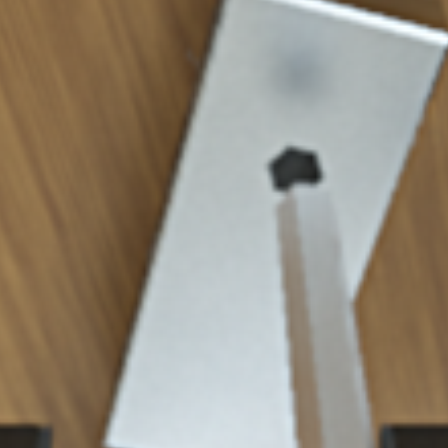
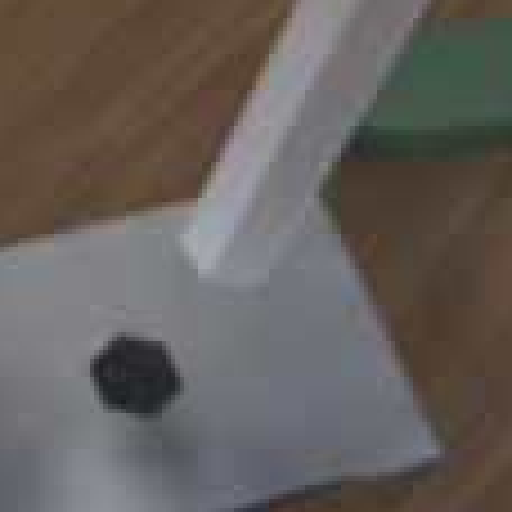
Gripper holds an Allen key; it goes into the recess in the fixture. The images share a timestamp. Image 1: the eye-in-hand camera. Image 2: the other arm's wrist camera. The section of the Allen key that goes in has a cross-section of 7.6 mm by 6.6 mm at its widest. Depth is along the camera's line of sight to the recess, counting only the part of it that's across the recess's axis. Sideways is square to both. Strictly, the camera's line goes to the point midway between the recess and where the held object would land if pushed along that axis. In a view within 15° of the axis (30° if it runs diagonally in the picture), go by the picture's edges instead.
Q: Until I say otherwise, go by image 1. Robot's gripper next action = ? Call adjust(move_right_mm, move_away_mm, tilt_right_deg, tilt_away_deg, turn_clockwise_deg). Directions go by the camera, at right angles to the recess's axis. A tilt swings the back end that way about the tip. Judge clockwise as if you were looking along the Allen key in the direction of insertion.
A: adjust(-1.0, 4.3, -1, 5, 7)
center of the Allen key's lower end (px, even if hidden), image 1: [305, 209]
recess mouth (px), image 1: [295, 171]
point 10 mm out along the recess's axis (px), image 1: [297, 208]
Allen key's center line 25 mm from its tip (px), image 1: [317, 302]
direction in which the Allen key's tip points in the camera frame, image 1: [-0.03, -0.53, 0.85]
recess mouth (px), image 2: [135, 376]
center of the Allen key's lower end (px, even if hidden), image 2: [227, 249]
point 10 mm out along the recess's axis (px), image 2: [156, 320]
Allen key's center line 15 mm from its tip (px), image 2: [290, 135]
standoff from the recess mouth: 18 mm
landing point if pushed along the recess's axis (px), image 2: [182, 356]
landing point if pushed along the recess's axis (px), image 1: [301, 141]
